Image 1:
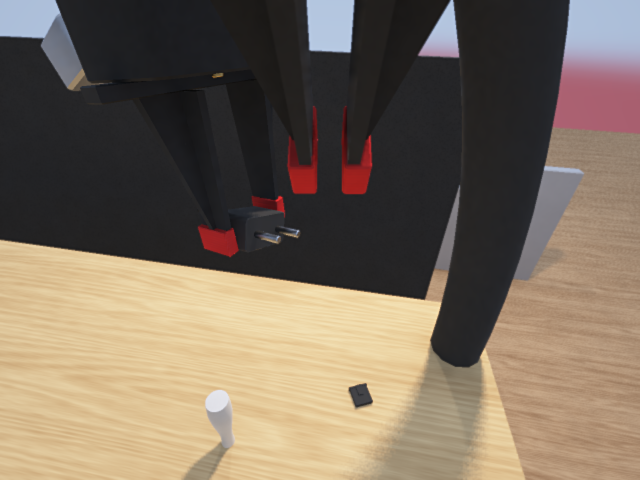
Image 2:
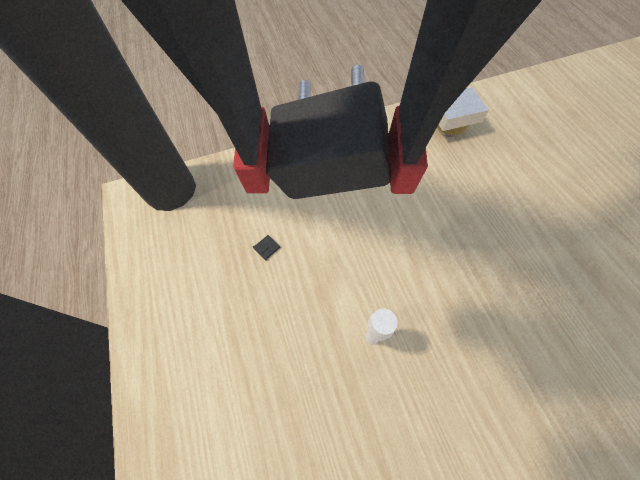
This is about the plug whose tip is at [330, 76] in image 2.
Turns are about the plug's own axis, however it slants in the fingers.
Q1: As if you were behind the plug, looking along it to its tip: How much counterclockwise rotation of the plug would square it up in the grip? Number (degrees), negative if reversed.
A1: -18.2
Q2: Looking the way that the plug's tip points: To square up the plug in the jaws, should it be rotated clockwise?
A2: Yes
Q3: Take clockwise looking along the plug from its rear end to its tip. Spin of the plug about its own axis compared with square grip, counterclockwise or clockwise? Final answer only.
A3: Counterclockwise
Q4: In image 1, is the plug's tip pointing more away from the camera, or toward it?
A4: Toward
